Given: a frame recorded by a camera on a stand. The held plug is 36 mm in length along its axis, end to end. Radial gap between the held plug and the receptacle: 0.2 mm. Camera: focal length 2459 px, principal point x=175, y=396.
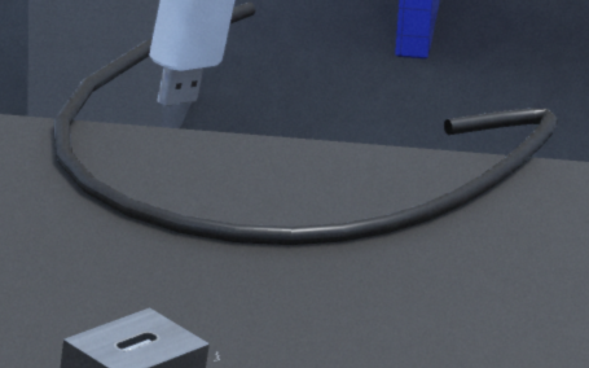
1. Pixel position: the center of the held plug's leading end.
x=176, y=101
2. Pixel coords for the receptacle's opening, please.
x=137, y=341
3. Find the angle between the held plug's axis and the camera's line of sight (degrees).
71
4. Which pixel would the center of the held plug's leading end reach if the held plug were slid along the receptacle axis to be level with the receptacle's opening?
x=143, y=341
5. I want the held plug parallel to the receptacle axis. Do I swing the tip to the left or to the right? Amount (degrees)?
3 deg right
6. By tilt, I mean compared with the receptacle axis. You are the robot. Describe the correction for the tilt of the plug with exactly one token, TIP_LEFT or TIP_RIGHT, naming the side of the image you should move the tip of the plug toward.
TIP_RIGHT
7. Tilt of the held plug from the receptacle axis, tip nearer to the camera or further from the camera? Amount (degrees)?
5 deg nearer
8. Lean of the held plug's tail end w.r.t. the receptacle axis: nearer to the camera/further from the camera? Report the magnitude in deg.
5 deg further
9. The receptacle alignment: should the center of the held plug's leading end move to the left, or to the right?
Left
